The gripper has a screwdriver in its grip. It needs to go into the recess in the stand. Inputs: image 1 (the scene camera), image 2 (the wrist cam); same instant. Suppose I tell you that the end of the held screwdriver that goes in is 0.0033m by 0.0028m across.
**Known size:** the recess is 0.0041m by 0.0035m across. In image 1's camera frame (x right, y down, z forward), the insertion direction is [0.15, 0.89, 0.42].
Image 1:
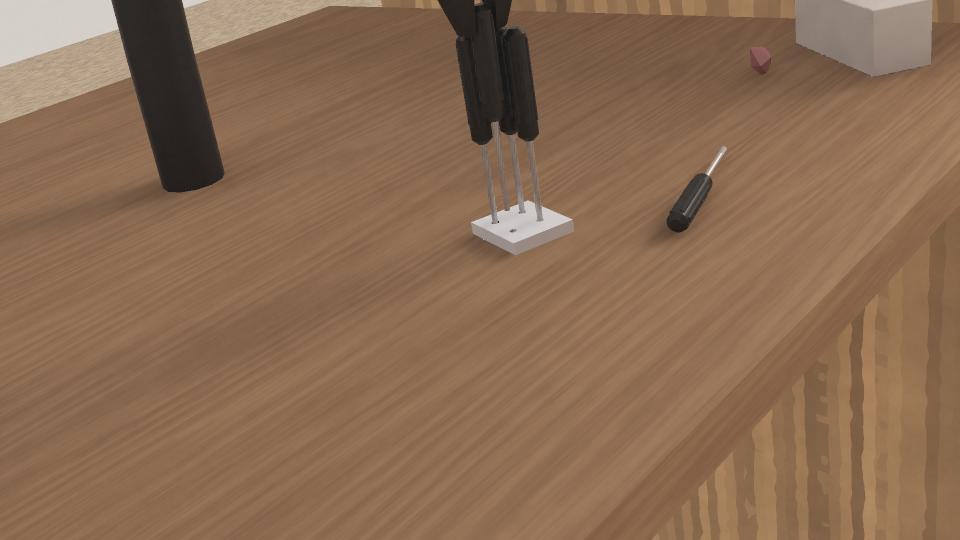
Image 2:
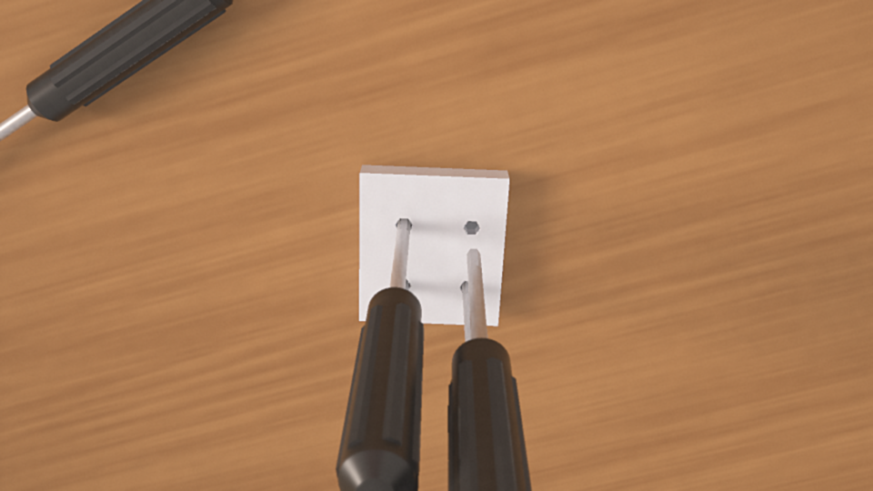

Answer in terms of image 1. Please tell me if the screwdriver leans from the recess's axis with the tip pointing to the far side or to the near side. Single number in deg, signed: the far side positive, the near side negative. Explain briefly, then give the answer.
If it were straight, the screwdriver would be seen about 68° from end-on
It's seen about 68° from end-on
Its rear end leans 68 - 68 = 0°
Answer: 0
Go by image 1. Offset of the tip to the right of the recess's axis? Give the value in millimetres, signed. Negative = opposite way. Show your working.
Tip at (507, 210), recess at (512, 230)
Gap along the axis ≈ 10.5 mm
Pushed straight in, it lands at (510, 229)
Its miss has a component of 2.5 px left
Scale that way ≈ 2.0 px/mm
Offset = 2.5 / 2.0 = 1.2 mm
Answer: -1.2
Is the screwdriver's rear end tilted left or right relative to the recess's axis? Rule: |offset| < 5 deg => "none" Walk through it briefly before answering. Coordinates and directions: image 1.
Tip at (507, 210)
50 mm back along its center line: (493, 114)
If it were straight, that would be at (492, 114)
The difference has a component of 1.1 px right
At about 2.09 px/mm, that's 1.1 / 2.09 = 0.5 mm
Its rear end leans asin(0.5 / 50) = 1° that way, so its tip points left
Answer: none
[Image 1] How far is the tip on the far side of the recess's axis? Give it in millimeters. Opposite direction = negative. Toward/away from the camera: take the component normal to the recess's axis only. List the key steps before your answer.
Image 1: tip at (507, 210), recess at (512, 230)
Image 2: tip at (473, 253), recess at (471, 228)
Let g be the gap along the axis, d the offset away from image 1's camera, and s the offset to the right in image 1
s ≈ -1.3 mm
In image 1 it looks 10.5 mm out along the axis: 0.92 g + 0.39 d = 10.5
In image 2 it looks -0.2 mm across the axis (right is positive): -0.63 d - 0.78 s = -0.2
Solving: g = 10.6 mm, d = 1.9 mm
Answer: 1.9
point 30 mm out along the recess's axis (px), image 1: (504, 174)
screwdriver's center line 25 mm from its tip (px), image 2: (476, 301)
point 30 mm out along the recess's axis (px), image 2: (477, 280)
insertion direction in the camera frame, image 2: [0.00, -0.39, 0.92]
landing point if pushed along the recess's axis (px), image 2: (471, 236)
